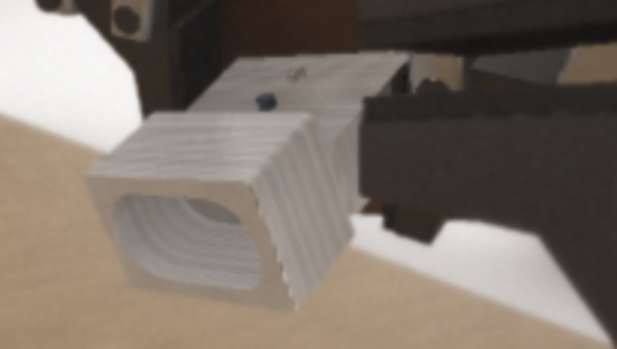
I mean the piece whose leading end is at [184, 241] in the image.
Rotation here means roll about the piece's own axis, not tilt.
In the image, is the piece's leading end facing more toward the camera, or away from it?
toward
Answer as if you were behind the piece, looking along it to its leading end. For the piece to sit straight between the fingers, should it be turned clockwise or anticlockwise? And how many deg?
18 degrees anticlockwise
